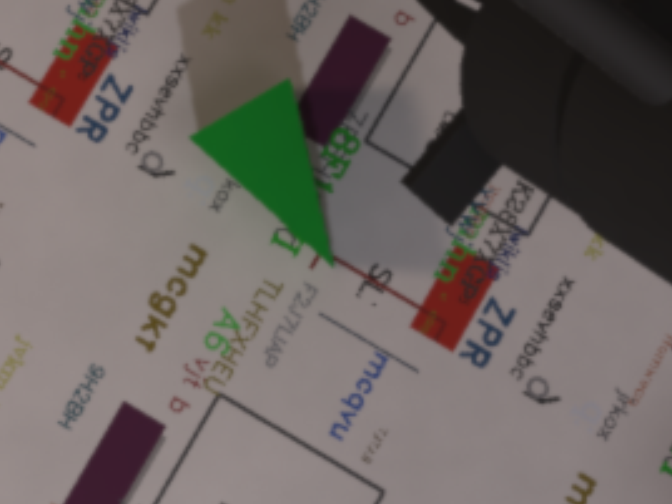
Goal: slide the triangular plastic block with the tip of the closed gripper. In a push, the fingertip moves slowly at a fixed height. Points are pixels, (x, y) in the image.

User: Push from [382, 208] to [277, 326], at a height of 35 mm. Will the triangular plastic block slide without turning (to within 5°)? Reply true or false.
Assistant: false
